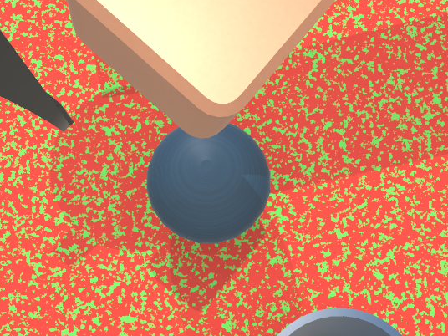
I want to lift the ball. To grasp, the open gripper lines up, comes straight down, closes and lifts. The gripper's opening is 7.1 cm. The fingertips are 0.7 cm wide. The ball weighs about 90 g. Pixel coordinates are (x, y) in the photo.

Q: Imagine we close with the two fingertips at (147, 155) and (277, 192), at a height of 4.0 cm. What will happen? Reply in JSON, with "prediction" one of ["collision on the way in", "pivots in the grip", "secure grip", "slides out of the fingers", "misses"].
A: {"prediction": "secure grip"}
